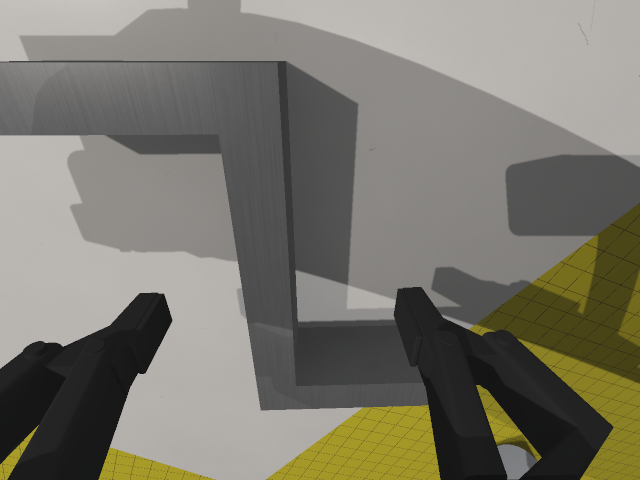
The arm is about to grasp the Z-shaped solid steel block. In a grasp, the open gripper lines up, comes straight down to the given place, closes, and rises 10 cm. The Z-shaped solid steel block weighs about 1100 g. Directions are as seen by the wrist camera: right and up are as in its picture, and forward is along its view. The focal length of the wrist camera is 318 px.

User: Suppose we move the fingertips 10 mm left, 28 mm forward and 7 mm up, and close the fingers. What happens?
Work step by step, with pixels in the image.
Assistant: Open fingertips: (176, 277) and (357, 273)
Their height above the table: 9 mm
Way in: clear.
The fingers overlap it by 25 mm from their tips.
Width at the pads: 16 mm
Once gripped, the pads press on it head-on.
Weight: about 1100 g
Center of mass: (271, 262), 12 mm horizontally from the middle of where it's gripped
The pads can hold that.
Answer: It's held firmly, and lifts cleanly.
